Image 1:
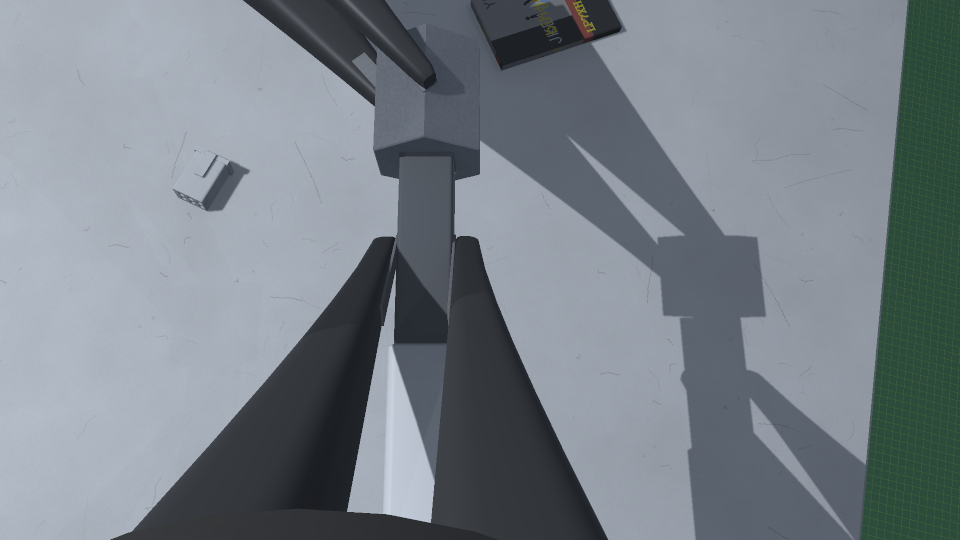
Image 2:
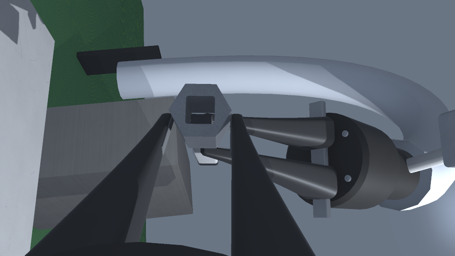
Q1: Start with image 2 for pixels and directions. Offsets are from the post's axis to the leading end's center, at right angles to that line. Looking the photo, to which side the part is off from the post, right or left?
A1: Right
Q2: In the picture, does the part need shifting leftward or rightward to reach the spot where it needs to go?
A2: It needs shifting leftward.
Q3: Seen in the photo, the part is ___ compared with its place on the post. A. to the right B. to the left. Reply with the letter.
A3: A
